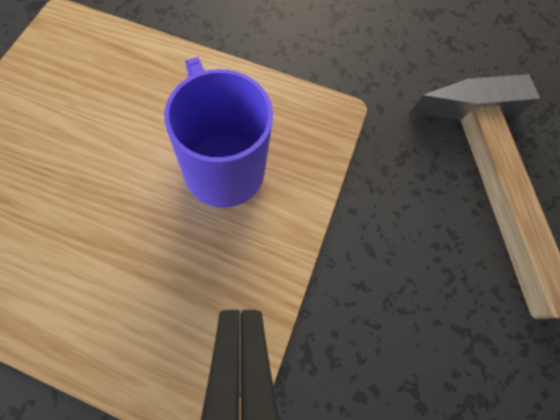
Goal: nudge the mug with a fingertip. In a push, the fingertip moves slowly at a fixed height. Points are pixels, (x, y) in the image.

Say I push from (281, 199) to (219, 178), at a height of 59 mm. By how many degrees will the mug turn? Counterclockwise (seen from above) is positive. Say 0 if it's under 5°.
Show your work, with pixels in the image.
In the image, it goes mostly left.
The center of mass is at (219, 143). Projected to the push's height, it's at (218, 133).
The push's line passes below the center of mass.
Pushing left, below the center of mass, turns it clockwise.
Answer: -12
